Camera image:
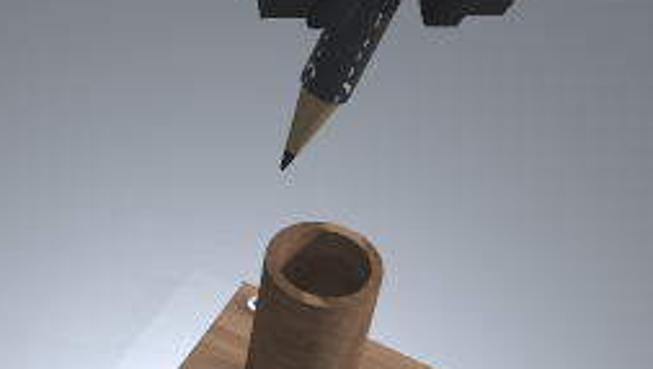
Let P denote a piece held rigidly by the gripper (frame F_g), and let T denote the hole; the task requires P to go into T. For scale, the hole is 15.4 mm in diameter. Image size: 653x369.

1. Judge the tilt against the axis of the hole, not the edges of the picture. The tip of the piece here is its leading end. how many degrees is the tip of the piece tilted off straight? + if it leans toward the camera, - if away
+5°

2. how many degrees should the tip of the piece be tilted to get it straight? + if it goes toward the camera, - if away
-5°

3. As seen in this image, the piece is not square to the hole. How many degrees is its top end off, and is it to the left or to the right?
15 degrees, to the right

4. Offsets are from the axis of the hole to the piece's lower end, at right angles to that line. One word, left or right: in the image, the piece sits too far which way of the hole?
left

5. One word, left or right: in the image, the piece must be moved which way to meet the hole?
right

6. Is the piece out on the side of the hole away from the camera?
Yes

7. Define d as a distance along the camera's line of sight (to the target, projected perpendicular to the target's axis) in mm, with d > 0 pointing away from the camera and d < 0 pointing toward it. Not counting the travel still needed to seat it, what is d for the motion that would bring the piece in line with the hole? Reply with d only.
-15
